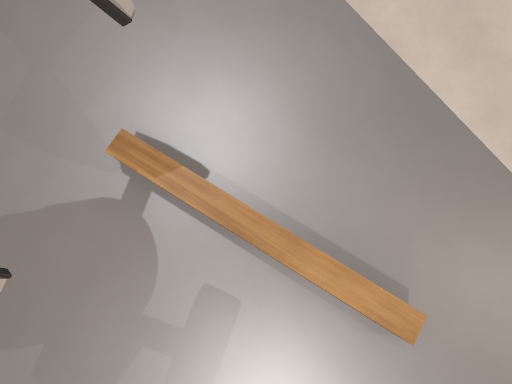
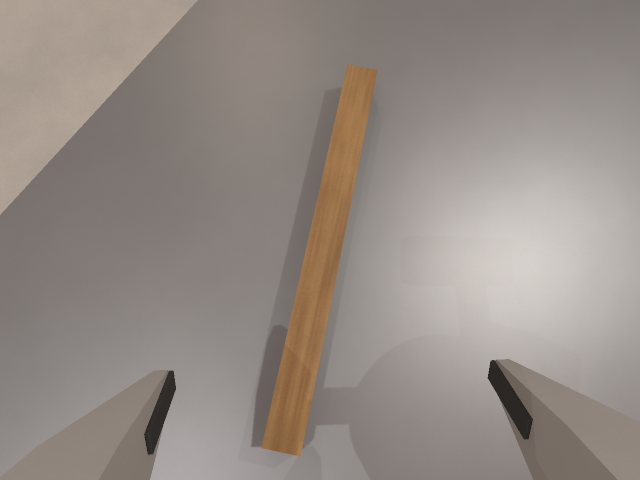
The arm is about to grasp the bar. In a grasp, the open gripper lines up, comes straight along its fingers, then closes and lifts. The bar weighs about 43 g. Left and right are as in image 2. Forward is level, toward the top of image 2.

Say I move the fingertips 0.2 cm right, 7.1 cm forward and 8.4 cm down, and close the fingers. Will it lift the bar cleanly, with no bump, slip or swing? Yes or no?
Yes

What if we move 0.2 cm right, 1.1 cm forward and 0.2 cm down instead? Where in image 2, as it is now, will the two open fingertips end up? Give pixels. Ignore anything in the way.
(185, 342) and (486, 333)

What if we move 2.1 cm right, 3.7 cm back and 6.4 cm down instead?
(260, 479) and (489, 469)

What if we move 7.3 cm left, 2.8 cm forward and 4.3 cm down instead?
(22, 307) and (261, 301)

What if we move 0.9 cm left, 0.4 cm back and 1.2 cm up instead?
(126, 393) and (472, 381)
